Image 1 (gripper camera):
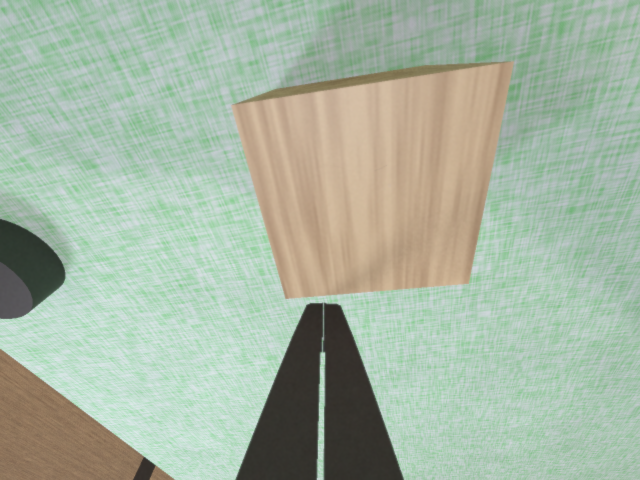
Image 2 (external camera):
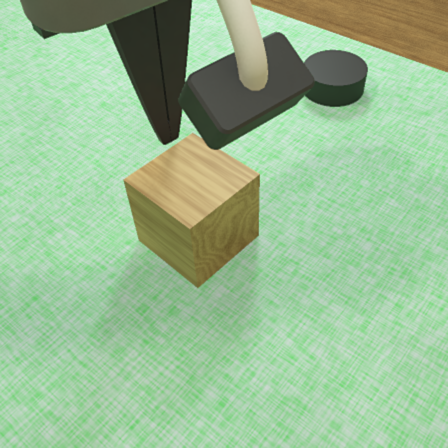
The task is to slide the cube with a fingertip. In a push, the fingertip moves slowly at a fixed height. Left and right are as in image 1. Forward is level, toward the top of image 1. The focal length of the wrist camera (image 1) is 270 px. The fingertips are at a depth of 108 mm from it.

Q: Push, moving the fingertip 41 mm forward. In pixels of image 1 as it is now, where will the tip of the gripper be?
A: [323, 216]

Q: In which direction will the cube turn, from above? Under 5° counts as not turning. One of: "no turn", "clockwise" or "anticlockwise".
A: clockwise

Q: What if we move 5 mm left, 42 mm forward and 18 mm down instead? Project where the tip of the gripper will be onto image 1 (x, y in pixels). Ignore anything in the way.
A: [310, 190]

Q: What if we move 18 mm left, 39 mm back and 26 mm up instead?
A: [275, 426]

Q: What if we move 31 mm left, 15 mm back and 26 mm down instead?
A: [264, 288]
